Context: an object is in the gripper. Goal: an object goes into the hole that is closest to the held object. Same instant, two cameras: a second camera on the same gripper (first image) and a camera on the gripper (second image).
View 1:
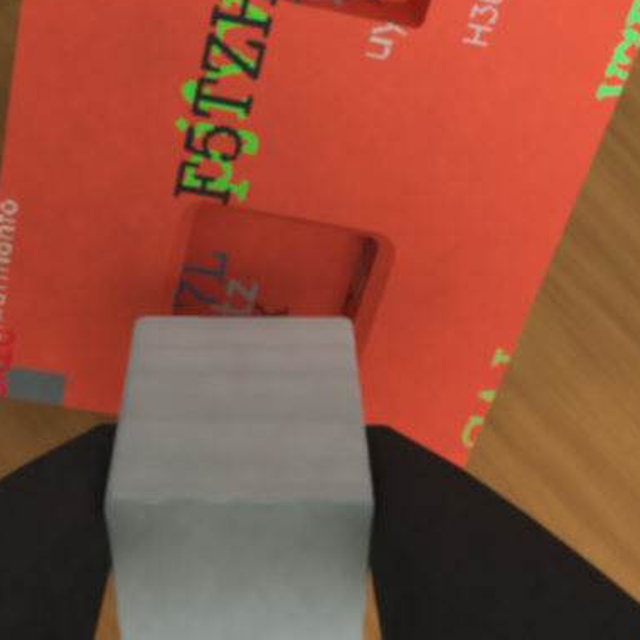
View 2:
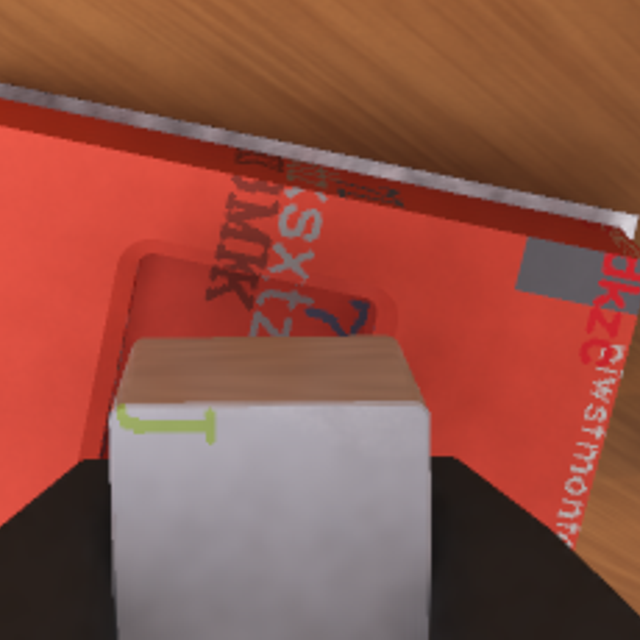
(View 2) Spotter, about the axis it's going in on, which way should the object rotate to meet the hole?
Clockwise
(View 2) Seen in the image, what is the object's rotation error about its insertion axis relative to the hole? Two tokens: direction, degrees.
anticlockwise 13
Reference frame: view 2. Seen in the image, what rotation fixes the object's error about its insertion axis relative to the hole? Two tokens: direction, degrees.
clockwise 13
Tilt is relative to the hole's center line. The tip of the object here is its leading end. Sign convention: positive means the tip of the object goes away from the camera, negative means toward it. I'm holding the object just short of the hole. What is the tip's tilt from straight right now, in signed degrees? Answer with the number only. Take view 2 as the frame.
5
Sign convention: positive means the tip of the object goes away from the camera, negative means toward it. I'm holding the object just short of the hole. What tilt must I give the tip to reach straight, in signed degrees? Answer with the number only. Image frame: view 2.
-5
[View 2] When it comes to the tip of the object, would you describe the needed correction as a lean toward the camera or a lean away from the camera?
Toward
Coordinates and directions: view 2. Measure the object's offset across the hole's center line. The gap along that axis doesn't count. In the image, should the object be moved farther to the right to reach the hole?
No
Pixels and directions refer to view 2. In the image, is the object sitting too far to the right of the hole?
Yes
